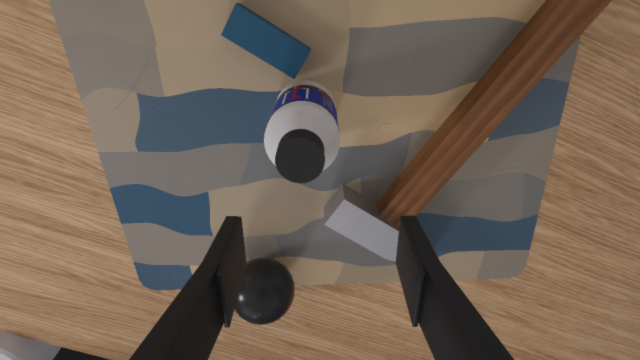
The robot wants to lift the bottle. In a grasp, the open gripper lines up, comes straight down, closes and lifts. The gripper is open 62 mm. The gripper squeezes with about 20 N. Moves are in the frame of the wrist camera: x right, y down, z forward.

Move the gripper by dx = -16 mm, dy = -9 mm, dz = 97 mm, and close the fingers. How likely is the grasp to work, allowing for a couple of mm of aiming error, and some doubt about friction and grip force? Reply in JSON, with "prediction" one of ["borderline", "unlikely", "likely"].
{"prediction": "unlikely"}

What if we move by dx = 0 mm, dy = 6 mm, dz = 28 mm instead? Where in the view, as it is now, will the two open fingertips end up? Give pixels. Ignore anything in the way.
[255, 243] and [385, 243]

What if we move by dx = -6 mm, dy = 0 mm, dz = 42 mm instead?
[249, 227] and [370, 227]

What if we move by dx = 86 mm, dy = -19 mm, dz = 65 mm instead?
[417, 189] and [525, 188]

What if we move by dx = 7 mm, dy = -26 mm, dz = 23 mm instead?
[269, 176] and [403, 176]
